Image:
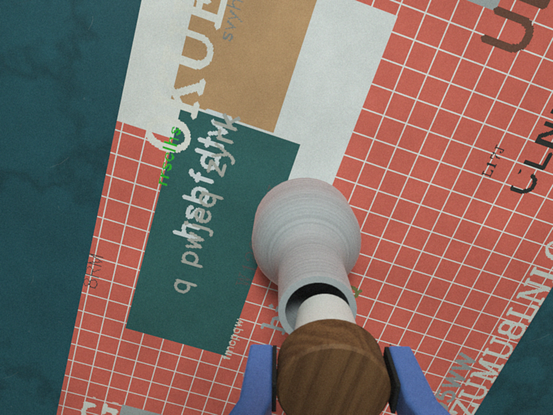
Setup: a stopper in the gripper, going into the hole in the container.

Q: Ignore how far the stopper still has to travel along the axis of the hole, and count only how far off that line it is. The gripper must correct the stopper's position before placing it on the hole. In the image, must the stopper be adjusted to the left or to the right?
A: To the left
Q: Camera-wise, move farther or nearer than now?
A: Nearer
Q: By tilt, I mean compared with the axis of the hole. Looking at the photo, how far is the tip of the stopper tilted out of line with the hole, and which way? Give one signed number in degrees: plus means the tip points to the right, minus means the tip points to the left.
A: 2.2°
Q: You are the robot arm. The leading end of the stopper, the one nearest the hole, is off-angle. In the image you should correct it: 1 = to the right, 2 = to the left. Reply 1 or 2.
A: 2
